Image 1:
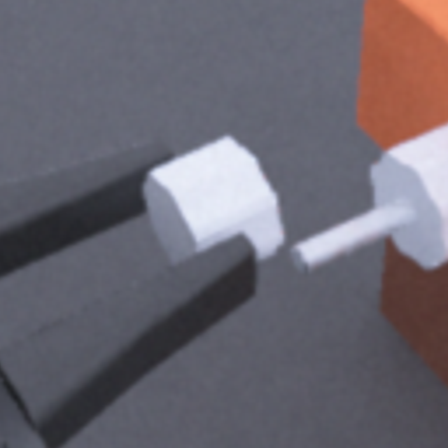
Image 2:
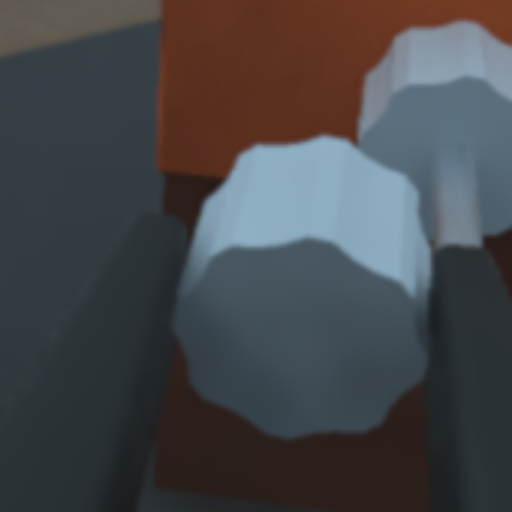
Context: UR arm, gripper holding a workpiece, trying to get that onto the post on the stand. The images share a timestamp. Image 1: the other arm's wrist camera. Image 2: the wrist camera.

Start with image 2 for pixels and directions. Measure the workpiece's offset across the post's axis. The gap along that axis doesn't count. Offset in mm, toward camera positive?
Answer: 5.5 mm
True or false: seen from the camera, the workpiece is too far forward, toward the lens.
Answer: True
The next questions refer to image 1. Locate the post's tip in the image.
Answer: (298, 260)
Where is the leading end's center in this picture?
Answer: (251, 195)
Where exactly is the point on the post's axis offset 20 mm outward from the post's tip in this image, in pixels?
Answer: (209, 301)
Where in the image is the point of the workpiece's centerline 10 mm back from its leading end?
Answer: (207, 215)
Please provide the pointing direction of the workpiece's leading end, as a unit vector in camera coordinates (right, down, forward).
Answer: [0.89, -0.38, 0.26]
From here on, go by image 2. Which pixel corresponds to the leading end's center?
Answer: (316, 231)
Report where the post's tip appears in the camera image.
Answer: (459, 279)
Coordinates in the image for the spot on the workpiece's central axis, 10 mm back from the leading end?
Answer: (306, 290)
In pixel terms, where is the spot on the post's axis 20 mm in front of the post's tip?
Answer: (466, 404)
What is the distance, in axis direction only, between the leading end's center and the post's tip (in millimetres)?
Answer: 0.7 mm
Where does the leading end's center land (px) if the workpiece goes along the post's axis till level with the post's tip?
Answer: (316, 228)
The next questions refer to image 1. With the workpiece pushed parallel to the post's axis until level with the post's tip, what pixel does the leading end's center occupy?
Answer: (254, 193)
